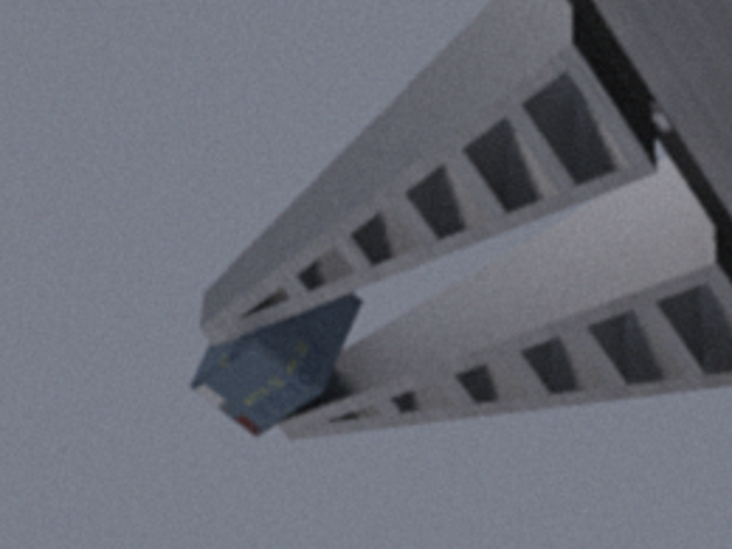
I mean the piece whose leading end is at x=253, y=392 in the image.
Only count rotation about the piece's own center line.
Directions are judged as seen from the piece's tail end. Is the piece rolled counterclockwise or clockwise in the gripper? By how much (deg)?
19° clockwise
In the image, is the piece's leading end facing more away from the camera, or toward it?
toward
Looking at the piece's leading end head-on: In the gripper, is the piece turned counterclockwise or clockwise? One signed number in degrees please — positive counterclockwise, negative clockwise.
19
